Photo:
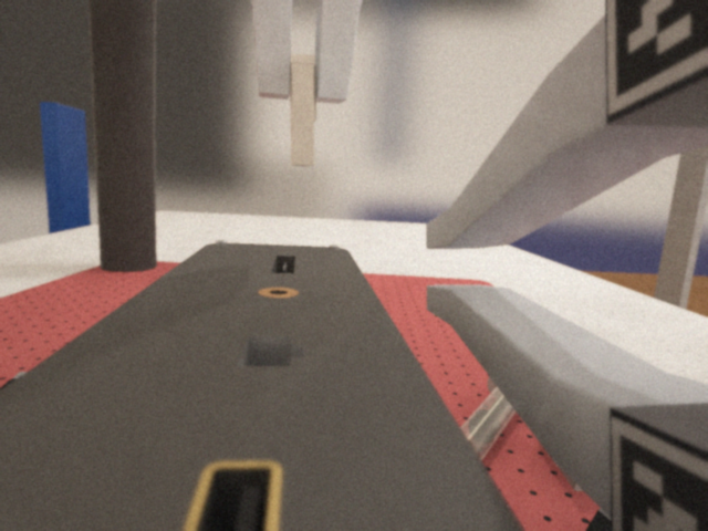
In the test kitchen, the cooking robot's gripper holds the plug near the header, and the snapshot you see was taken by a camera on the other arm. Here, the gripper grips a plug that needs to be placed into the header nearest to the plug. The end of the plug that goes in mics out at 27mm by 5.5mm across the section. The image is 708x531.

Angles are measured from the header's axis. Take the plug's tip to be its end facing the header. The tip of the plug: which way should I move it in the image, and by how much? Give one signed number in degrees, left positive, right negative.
3°
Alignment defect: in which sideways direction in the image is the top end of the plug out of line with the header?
Left
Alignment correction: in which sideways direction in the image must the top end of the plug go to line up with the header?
Right
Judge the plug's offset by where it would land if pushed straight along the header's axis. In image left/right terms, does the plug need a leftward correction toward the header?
Yes
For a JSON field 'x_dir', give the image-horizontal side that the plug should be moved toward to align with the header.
left
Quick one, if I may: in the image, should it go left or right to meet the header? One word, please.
left
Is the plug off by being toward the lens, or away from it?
Away from the lens, 3.0 mm.
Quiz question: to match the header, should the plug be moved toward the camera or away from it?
Toward it
